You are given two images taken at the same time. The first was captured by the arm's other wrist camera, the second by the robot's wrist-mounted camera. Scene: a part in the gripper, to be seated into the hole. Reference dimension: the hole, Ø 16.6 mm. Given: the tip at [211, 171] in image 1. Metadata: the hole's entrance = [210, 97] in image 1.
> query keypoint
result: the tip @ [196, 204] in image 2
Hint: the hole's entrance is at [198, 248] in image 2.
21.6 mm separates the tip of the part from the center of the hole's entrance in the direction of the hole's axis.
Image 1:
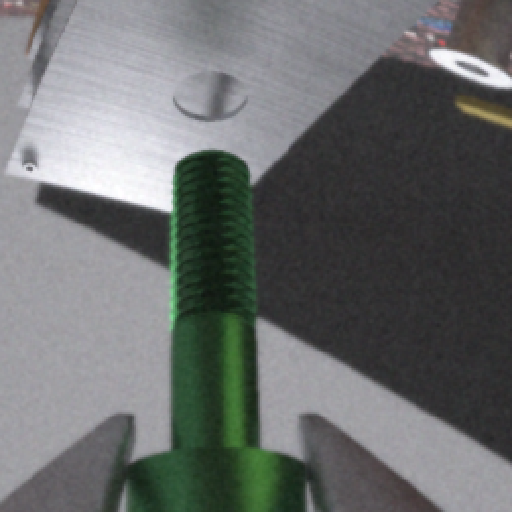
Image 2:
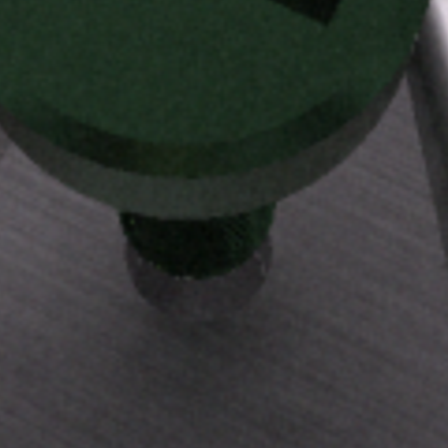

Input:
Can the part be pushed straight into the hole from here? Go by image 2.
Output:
Yes. It's lined up and straight, so push it straight in.
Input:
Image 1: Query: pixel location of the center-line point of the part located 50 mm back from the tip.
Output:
[215, 401]
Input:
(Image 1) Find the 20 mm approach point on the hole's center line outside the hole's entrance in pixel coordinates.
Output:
[211, 165]
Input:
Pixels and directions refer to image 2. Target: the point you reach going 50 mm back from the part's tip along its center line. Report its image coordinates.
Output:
[190, 51]
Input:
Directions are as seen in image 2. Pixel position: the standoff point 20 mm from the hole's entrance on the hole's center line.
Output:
[196, 208]
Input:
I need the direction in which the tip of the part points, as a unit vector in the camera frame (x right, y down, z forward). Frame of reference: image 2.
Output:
[0.01, 0.32, 0.95]
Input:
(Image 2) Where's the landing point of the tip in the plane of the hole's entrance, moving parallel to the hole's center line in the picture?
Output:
[198, 248]
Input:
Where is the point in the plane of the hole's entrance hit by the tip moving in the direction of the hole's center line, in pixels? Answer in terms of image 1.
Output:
[210, 97]
